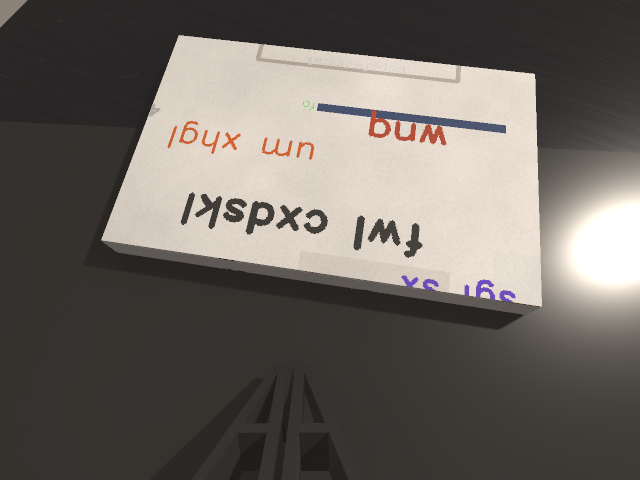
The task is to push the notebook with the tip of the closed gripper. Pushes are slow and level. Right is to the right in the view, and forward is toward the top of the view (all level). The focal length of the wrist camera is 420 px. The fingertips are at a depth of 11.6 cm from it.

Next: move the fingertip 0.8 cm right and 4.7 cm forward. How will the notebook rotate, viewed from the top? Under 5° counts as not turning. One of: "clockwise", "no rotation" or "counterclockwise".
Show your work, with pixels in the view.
The push goes from [292, 373] to [320, 219].
In the view, it goes mostly up.
The center of mass is at [333, 160].
The push's line passes through the center of mass.
Pushing up, through the center of mass, slides it with almost no turn.
Answer: no rotation
